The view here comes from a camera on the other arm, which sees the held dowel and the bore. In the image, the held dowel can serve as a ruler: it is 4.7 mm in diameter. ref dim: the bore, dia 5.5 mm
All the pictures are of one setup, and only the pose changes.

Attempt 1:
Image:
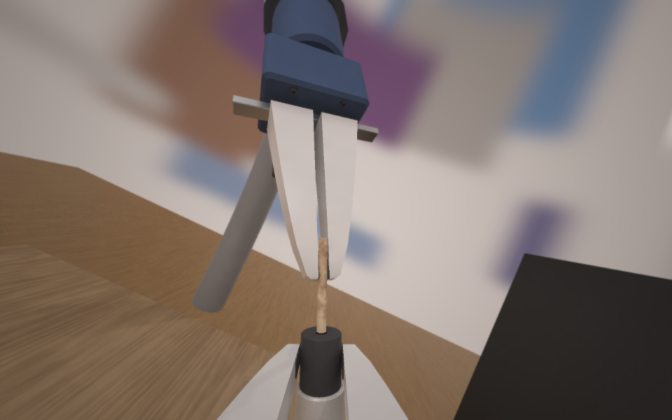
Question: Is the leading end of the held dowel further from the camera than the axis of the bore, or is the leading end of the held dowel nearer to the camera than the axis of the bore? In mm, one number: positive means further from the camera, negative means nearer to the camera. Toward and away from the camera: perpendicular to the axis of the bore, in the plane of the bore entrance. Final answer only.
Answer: 0.0

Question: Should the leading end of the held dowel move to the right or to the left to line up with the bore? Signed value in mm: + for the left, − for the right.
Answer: 0.0

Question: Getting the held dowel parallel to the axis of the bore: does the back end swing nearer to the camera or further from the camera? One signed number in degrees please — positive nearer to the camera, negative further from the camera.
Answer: 0

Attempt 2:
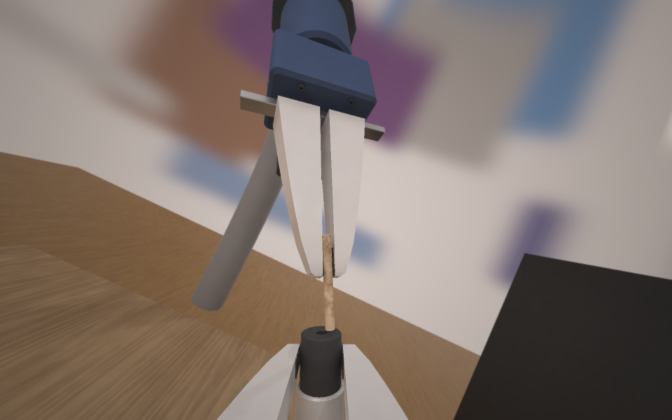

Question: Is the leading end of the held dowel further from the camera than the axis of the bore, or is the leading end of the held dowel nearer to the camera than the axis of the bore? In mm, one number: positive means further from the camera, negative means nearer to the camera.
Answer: -1.5

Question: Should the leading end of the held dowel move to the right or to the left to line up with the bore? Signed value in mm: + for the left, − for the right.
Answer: 4.1

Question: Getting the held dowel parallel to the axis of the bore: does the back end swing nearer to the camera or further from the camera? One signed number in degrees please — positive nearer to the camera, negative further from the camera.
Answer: -1

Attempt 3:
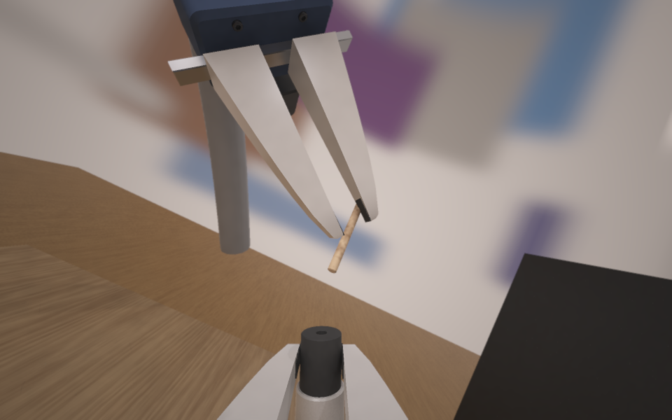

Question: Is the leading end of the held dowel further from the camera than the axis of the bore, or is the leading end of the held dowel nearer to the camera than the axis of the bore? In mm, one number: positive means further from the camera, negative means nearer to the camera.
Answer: -3.0

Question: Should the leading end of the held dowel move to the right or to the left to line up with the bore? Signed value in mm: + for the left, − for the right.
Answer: 4.6

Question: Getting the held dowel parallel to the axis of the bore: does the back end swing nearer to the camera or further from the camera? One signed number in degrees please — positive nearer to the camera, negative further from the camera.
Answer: 27

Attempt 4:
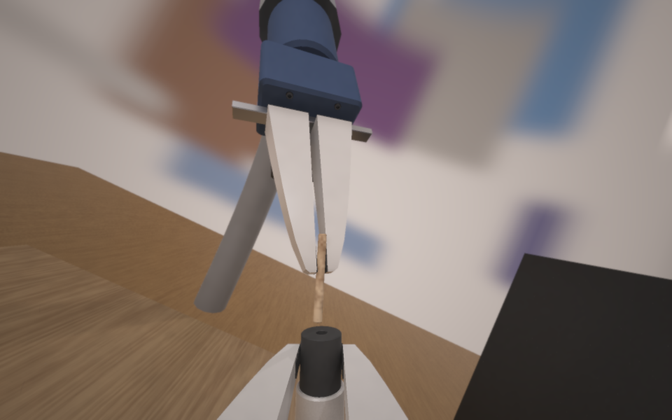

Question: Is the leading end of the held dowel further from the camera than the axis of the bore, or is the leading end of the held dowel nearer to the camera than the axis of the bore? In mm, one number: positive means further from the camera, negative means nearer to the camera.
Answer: 7.2

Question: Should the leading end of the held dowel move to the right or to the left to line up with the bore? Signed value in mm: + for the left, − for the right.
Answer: -2.1

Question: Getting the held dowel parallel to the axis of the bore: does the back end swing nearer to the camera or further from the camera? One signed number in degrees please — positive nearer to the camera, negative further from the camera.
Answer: 0

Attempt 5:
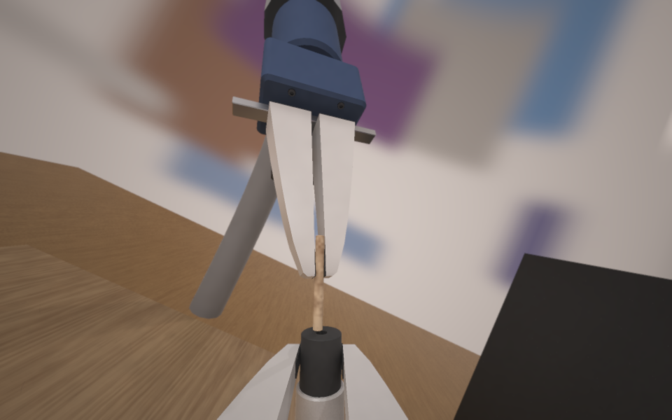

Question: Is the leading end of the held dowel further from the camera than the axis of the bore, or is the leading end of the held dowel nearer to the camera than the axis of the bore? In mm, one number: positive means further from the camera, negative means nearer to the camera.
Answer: -1.2

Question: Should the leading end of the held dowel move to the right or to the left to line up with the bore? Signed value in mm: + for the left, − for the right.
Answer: -1.8

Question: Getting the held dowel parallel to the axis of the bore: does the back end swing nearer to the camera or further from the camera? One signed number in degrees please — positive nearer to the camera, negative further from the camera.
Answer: 2

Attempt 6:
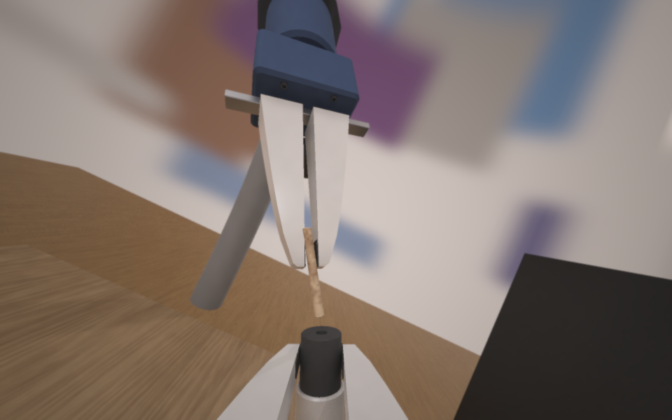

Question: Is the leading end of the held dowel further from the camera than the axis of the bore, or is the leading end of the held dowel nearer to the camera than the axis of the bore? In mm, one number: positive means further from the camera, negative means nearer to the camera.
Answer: 4.1

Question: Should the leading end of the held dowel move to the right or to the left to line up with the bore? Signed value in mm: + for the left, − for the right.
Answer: -1.1

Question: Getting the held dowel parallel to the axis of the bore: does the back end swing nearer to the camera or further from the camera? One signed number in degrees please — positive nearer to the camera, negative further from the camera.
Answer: -3

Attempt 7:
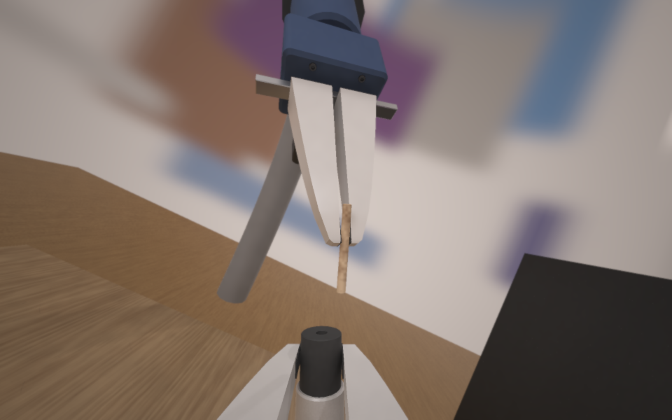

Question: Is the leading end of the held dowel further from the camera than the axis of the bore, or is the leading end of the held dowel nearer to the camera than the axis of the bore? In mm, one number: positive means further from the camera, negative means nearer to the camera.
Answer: 2.3

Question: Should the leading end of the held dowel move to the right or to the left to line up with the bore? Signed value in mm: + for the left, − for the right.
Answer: 9.5

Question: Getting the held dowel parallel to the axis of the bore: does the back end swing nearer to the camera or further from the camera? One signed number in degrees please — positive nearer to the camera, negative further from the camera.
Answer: -9

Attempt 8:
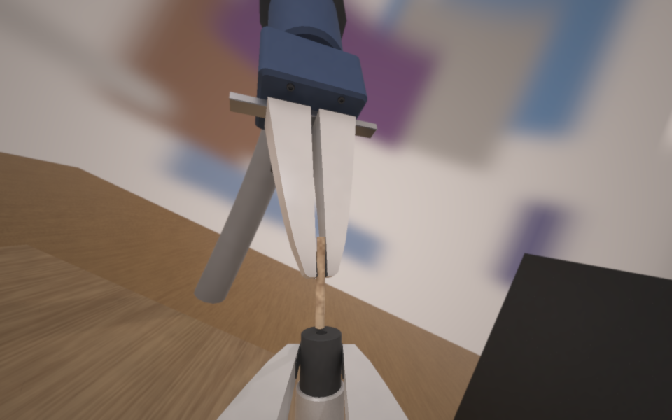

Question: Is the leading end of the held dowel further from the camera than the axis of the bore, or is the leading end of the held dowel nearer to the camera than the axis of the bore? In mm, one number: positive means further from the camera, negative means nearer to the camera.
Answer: 3.7

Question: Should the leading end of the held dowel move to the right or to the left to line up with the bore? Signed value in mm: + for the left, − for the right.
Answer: -0.9

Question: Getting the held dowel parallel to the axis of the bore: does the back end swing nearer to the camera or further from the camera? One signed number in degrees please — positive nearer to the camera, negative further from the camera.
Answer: -2
